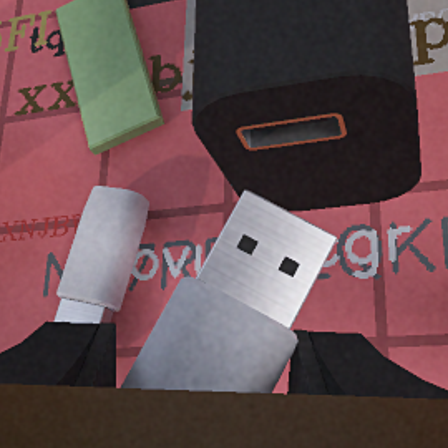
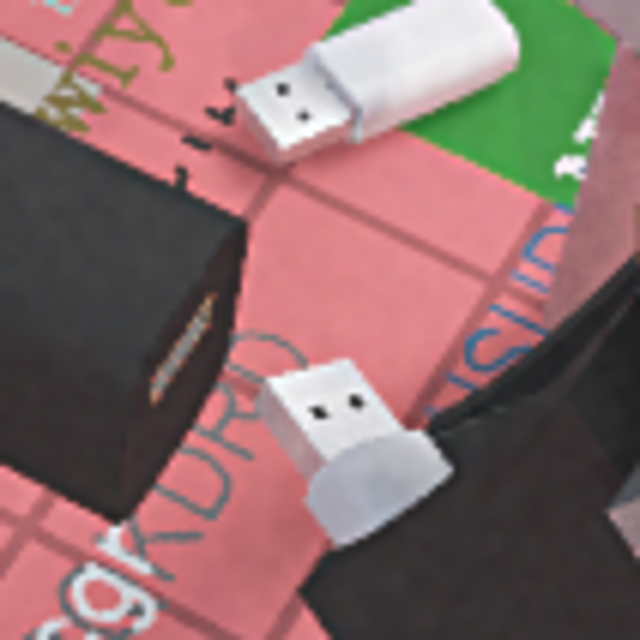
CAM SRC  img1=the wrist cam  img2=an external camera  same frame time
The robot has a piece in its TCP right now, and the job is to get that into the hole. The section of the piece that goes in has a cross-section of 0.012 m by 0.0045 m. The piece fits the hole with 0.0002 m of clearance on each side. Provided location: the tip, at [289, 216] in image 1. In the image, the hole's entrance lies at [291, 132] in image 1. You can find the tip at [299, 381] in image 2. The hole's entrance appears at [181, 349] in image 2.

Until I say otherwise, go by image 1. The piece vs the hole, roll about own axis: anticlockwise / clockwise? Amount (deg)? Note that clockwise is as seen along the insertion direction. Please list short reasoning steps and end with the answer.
Across its tip, its midline runs from [244, 193] to [335, 240]
Matched to the hole, that would run from [246, 199] to [335, 235]
So it's rolled about 19° clockwise
Answer: 19 degrees clockwise

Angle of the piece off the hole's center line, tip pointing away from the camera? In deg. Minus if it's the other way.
-6

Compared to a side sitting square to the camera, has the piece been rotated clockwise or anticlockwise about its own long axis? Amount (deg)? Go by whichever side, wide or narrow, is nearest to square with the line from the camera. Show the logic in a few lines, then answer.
Across its tip, its midline runs from [244, 193] to [335, 240]
Square to the camera, that would run from [244, 192] to [335, 241]
So it's rolled about 2° anticlockwise
Answer: 2 degrees anticlockwise

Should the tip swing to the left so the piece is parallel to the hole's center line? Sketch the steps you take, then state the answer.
Tip at [289, 216]
20 mm back along its center line: [207, 369]
If it were straight, that would be at [293, 389]
The difference has a component of 87.3 px to the left
At about 9.12 px/mm, that's 87.3 / 9.12 = 9.6 mm
Its rear end leans asin(9.6 / 20) = 29° that way, so its tip points to the right
Answer: yes

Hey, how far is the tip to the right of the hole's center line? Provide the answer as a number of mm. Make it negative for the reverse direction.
-0.5

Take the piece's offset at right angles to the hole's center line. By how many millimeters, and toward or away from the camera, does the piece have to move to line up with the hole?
4.3 mm away from the camera.

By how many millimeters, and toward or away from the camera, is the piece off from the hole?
4.3 mm toward the camera.

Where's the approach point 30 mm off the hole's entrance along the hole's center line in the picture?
[297, 362]

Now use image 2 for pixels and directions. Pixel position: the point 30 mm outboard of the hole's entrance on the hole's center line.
[430, 475]

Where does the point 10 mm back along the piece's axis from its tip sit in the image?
[352, 451]

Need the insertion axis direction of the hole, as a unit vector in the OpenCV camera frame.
[-0.86, -0.40, 0.33]

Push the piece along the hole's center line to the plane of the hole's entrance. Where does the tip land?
[186, 324]

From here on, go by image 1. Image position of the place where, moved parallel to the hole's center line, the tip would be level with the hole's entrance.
[287, 114]
